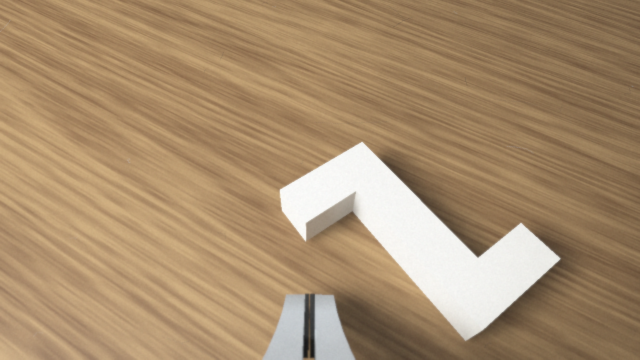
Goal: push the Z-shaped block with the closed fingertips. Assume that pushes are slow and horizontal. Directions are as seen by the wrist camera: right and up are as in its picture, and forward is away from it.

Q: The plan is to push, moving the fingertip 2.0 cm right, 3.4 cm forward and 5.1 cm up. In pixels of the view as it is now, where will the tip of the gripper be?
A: (356, 163)

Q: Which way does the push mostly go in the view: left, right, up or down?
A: up

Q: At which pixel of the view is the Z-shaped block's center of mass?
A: (409, 232)

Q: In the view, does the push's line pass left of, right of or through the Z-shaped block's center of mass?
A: Left of it

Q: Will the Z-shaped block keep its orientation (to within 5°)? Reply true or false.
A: false

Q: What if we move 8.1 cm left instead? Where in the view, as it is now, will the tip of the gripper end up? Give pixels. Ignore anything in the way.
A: (84, 302)

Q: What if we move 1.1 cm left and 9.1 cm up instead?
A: (277, 46)

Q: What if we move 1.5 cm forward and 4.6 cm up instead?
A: (310, 173)

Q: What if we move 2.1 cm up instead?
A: (309, 242)
